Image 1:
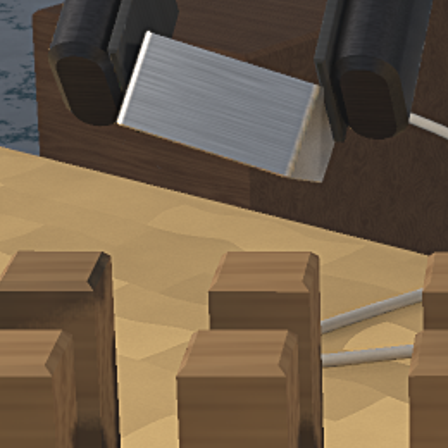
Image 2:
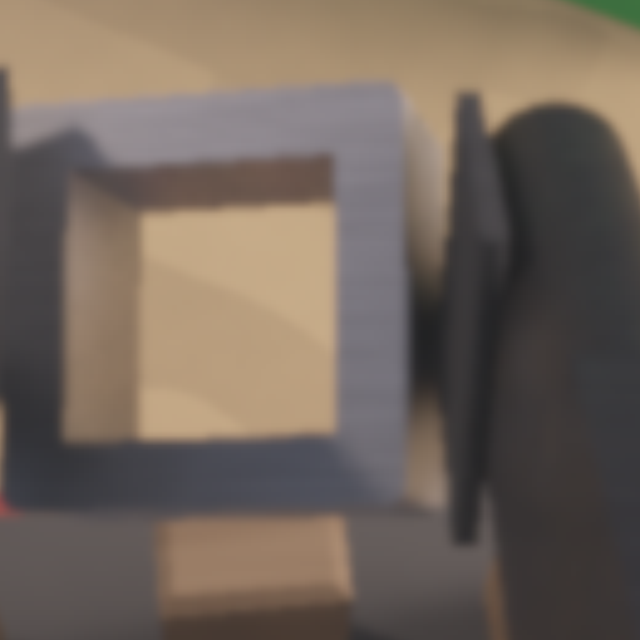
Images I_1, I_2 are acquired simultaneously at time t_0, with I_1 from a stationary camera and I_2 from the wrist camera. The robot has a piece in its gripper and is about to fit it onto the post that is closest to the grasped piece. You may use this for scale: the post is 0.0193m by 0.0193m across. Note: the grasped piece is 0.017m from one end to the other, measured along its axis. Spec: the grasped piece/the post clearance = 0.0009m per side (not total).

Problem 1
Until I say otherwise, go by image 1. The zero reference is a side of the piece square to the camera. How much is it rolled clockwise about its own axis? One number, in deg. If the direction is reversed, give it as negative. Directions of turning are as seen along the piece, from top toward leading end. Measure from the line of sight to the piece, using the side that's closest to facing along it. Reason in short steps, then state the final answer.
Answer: Across its leading end, its midline runs from (137, 127) to (307, 181)
Square to the camera, that would run from (134, 127) to (308, 181)
So it's rolled about 12° clockwise
Answer: +12

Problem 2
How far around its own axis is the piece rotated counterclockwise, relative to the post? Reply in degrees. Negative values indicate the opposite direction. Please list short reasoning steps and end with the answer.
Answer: Across its leading end, its midline runs from (137, 127) to (307, 181)
Matched to the post, that would run from (135, 127) to (308, 181)
So it's rolled about 8° clockwise
Answer: -8

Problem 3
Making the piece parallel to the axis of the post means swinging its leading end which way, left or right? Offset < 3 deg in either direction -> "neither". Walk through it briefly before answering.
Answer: Leading end at (222, 154)
10 mm back along its center line: (239, 100)
If it were straight, that would be at (220, 100)
The difference has a component of 19.6 px right
At about 5.78 px/mm, that's 19.6 / 5.78 = 3.4 mm
Its top leans asin(3.4 / 10) = 20° that way, so its leading end points left
Answer: right

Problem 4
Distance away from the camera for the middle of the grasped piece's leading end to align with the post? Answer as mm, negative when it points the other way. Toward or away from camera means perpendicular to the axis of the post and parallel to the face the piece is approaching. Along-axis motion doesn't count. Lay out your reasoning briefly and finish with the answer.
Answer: Image 1: leading end at (222, 154), post at (237, 347)
Image 2: leading end at (259, 330), post at (248, 514)
Let g be the gap along the axis, d the offset away from image 1's camera, and s the offset to the right in image 1
s ≈ -1.5 mm
In image 1 it looks 34.1 mm out along the axis: 0.92 g + 0.38 d = 34.1
In image 2 it looks 15.4 mm out along the axis: 0.4 g - 0.9 d - 0.18 s = 15.4
Solving: g = 37.2 mm, d = -0.3 mm
Answer: +0.3

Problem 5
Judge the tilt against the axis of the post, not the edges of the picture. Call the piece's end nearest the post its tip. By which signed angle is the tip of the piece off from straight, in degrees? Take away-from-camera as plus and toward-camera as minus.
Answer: -16°

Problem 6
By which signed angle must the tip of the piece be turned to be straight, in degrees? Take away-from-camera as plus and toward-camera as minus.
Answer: +16°
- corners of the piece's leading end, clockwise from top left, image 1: (114, 123), (158, 131), (323, 183), (289, 178)
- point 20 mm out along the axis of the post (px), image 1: (234, 243)
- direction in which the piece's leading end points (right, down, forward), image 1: [-0.30, 0.95, -0.05]
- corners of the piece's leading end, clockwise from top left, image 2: (84, 157), (443, 135), (447, 515), (79, 522)
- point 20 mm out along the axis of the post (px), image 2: (246, 428)
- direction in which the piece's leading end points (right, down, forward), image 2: [0.20, 0.12, 0.97]
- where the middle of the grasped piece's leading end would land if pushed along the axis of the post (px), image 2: (262, 508)
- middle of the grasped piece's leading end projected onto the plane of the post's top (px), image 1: (229, 348)

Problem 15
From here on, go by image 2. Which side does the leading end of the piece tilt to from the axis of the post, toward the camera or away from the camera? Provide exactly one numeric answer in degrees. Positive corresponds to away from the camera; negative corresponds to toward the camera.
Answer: +20

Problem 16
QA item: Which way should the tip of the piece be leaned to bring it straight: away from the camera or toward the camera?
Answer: The tip should be leaned 20° toward the camera.
